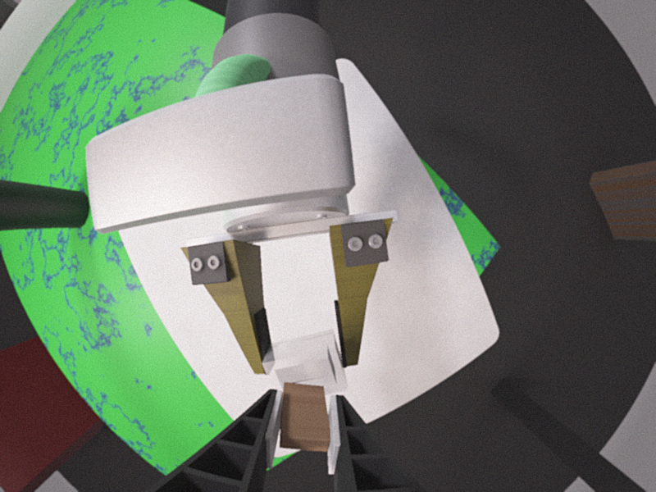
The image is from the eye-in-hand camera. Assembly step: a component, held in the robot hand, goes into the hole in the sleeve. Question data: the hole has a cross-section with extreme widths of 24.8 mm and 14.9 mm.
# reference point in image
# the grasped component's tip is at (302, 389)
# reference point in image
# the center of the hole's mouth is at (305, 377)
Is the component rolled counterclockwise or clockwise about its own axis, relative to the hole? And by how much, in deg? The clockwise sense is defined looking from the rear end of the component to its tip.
clockwise, 25.4°
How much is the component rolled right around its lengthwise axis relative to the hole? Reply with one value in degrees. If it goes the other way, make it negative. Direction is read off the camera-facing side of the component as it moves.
25.4
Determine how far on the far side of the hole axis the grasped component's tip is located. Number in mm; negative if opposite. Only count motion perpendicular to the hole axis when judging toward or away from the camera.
5.1
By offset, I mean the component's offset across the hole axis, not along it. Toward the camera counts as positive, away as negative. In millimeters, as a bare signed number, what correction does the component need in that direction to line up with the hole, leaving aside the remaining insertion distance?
5.1
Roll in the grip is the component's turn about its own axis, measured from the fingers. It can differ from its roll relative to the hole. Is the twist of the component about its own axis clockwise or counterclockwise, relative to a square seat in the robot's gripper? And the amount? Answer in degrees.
clockwise, 4.7°
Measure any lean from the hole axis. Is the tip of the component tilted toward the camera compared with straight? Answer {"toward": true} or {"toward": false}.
{"toward": true}
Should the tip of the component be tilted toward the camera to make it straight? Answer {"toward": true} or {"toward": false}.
{"toward": false}
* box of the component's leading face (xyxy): [283, 382, 322, 396]
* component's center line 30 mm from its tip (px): (304, 439)
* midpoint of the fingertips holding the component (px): (305, 407)
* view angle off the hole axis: 31.7°
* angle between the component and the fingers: 7.0°
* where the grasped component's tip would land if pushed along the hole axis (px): (303, 386)
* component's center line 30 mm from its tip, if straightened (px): (298, 434)
